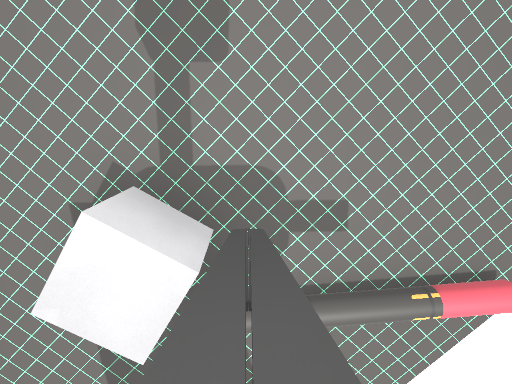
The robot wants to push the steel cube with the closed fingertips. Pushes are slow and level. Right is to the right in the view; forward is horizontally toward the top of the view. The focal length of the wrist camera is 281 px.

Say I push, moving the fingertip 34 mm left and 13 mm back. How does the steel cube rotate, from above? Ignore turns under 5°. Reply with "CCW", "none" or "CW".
CW
